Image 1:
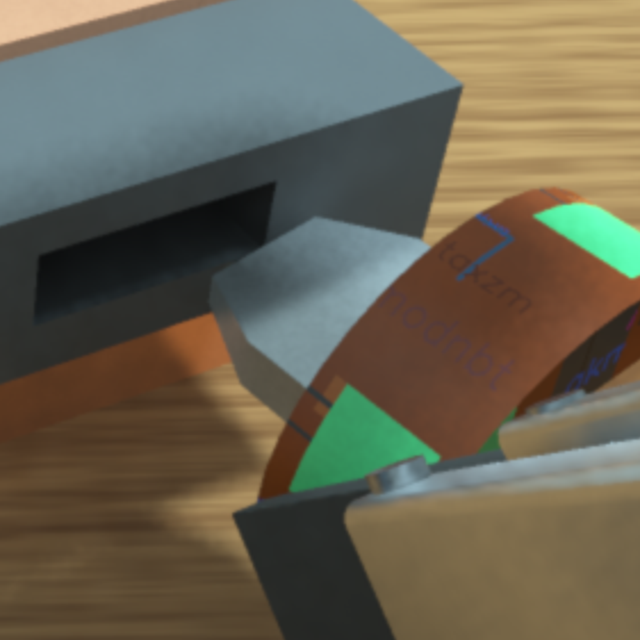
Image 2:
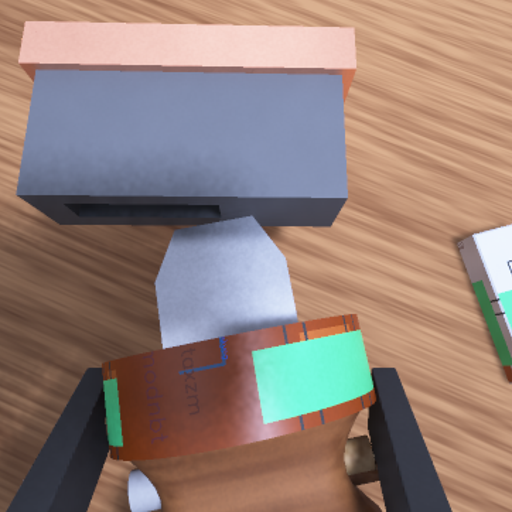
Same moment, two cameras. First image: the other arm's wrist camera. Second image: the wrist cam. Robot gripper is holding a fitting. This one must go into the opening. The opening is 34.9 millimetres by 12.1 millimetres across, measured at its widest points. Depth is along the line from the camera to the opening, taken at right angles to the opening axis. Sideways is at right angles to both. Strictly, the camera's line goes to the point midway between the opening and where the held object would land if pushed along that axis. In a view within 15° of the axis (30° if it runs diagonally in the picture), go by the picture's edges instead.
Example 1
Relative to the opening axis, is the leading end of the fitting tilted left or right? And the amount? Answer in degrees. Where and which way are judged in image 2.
Left, 11°

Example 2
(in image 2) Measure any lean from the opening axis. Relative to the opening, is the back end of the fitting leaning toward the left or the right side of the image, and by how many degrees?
Toward the right side, 11 degrees

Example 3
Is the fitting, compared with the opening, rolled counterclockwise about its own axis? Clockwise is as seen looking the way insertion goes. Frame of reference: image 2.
Yes

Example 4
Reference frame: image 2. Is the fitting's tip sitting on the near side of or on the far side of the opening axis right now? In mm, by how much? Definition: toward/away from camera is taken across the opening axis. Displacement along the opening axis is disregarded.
Far side, 3 mm

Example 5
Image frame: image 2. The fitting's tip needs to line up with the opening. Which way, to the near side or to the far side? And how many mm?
Near side, 3 mm

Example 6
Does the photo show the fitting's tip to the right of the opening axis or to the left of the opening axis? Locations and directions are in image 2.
Right

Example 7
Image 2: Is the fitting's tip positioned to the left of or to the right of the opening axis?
Right

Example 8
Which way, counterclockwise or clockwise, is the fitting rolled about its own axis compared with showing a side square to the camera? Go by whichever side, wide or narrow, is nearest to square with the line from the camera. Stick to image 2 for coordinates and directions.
Counterclockwise

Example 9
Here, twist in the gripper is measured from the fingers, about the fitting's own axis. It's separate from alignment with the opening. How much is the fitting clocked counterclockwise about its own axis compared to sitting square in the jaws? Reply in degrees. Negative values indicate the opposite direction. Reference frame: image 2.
0
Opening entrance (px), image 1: [155, 252]
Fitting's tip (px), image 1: [262, 258]
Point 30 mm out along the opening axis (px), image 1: [300, 413]
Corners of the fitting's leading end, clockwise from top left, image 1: [212, 275], [315, 216], [310, 243], [208, 302]
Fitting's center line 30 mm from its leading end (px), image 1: [449, 398]
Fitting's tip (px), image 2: [214, 224]
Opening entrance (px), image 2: [146, 211]
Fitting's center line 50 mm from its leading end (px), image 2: [250, 447]
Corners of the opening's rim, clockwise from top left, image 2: [62, 203], [218, 205], [221, 217], [79, 216]
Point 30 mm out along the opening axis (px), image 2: [135, 344]
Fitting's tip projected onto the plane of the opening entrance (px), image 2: [214, 217]
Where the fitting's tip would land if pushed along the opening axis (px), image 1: [254, 250]

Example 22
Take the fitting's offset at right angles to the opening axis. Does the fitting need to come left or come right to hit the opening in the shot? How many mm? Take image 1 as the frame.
Left, 9 mm

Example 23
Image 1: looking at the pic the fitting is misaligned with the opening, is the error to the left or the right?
to the right
